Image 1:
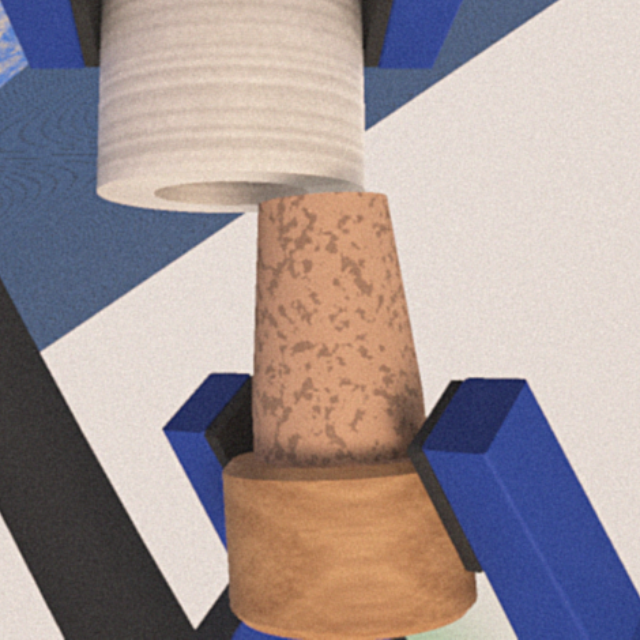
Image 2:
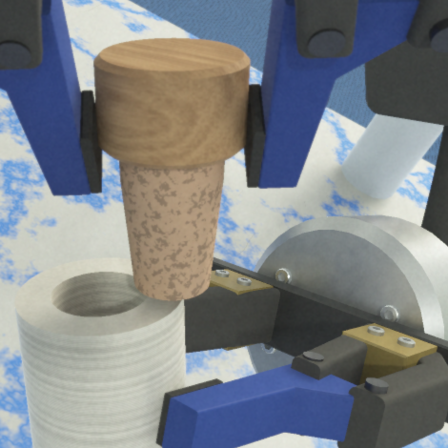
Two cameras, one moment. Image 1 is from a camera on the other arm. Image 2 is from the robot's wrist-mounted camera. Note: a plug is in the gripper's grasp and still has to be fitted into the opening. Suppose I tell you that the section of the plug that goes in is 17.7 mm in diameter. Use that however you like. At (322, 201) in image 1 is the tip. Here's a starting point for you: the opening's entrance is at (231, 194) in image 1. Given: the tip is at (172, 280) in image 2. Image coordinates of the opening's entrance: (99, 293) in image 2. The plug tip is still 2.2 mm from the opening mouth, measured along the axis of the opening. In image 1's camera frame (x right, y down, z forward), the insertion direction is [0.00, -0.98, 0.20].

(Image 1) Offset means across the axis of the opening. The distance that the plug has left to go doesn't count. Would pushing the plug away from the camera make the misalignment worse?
No
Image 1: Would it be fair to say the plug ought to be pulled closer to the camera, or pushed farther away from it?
pushed
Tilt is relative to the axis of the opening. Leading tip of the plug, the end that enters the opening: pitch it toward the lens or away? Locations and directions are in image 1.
Away
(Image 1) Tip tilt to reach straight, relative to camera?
2° away from the camera.
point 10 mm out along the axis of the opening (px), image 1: (231, 280)
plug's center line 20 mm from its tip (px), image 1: (336, 390)
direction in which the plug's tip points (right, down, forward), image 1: [-0.06, -0.98, 0.17]
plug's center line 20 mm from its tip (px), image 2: (171, 179)
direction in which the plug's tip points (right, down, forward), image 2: [0.00, 0.89, 0.46]
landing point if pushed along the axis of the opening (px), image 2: (172, 291)
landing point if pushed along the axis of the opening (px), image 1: (321, 180)
